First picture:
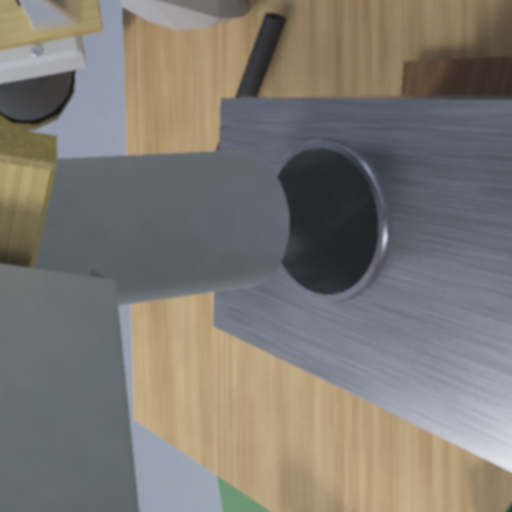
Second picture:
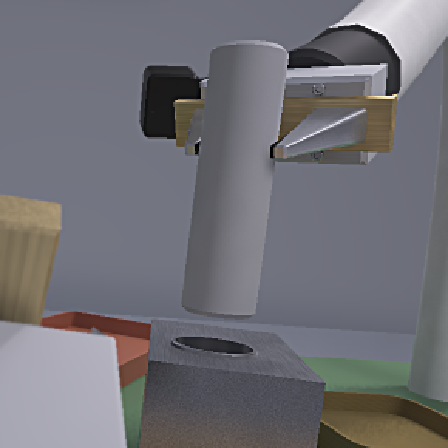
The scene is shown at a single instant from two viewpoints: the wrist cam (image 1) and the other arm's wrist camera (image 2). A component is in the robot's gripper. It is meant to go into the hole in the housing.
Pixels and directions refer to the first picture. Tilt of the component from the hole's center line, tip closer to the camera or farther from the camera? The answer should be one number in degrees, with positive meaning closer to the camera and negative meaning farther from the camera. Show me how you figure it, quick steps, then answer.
Tip at x=248, y=217
30 mm back along its center line: x=122, y=229
If it were straight, that would be at x=122, y=229
The difference has a component of 0.0 px closer to the camera
At about 2.51 px/mm, that's 0.0 / 2.51 = 0.0 mm
Its rear end leans asin(0.0 / 30) = 0° that way
Final answer: 0

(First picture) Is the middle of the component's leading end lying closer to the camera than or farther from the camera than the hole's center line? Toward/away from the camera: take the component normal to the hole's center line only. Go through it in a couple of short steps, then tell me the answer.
The first picture: tip at x=248, y=217, hole at x=318, y=221
The second picture: tip at x=217, y=313, hole at x=214, y=344
Let g be the gap along the axis, d the offset away from the first picture's camera, and s the offset downward in the first picture
s ≈ -2.2 mm
In the first picture it looks 13.6 mm out along the axis: 0.72 g + 0.69 d + 0.01 s = 13.6
In the second picture it looks 12.3 mm out along the axis: 0.98 g - 0.17 d + 0.06 s = 12.3
Solving: g = 13.6 mm, d = 5.5 mm
Final answer: Farther

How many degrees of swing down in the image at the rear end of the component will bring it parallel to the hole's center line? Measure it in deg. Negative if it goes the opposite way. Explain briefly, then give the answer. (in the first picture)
Tip at x=248, y=217
30 mm back along its center line: x=122, y=229
If it were straight, that would be at x=122, y=229
The difference has a component of 0.0 px down in the image
At about 5.19 px/mm, that's 0.0 / 5.19 = 0.0 mm
Its rear end leans asin(0.0 / 30) = 0° that way
Final answer: 0

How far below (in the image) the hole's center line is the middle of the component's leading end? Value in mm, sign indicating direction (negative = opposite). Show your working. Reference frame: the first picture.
Tip at x=248, y=217, hole at x=318, y=221
Gap along the axis ≈ 13.6 mm
Pushed straight in, it lands at x=298, y=212
Its miss has a component of 10.5 px up in the image
Scale that way ≈ 4.69 px/mm
Offset = 10.5 / 4.69 = 2.2 mm
Final answer: -2.2
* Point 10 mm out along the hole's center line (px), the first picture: x=280, y=225
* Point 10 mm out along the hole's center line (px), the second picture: x=217, y=320
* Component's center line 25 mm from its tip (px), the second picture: x=224, y=250
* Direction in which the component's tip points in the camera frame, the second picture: [-0.10, 0.99, 0.11]
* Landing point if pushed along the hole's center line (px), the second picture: x=212, y=347
